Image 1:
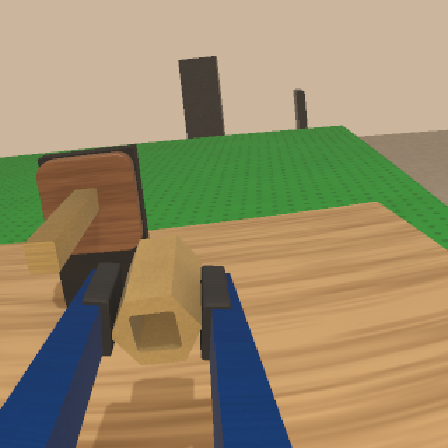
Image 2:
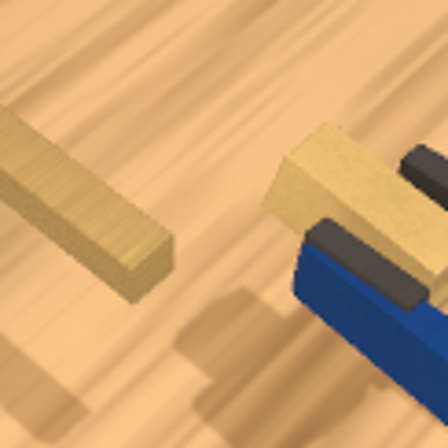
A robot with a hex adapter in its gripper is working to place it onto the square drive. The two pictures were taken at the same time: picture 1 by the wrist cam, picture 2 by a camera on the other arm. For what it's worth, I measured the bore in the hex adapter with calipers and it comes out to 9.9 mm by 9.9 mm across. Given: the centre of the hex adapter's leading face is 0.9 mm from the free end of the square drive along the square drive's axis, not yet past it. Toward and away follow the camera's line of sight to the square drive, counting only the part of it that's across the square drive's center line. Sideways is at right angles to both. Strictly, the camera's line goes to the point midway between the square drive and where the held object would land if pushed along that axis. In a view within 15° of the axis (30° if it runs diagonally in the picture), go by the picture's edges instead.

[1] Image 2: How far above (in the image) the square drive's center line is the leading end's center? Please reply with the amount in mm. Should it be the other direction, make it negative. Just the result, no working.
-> 26.8
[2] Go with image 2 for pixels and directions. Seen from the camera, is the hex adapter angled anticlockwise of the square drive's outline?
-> Yes
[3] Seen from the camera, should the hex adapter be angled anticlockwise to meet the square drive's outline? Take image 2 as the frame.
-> No
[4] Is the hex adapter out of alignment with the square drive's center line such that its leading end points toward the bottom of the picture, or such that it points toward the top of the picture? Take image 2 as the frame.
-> up
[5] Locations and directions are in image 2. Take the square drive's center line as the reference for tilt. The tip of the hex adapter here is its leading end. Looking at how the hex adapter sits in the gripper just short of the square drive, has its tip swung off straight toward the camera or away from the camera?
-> Its tip has swung 3° toward the camera.
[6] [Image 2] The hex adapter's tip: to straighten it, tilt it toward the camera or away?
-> Away, by 3°.
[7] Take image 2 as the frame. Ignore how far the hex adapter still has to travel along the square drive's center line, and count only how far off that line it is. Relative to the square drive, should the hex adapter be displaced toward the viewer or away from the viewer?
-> Toward the viewer
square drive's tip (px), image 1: (41,258)
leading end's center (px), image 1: (164,265)
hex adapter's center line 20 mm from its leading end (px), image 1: (159,304)
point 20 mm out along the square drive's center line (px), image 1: (18,288)
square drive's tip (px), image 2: (152,270)
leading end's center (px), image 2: (301,168)
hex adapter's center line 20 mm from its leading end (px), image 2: (393,241)
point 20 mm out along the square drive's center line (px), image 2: (250,346)
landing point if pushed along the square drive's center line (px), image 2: (297,166)
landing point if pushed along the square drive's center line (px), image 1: (164,264)
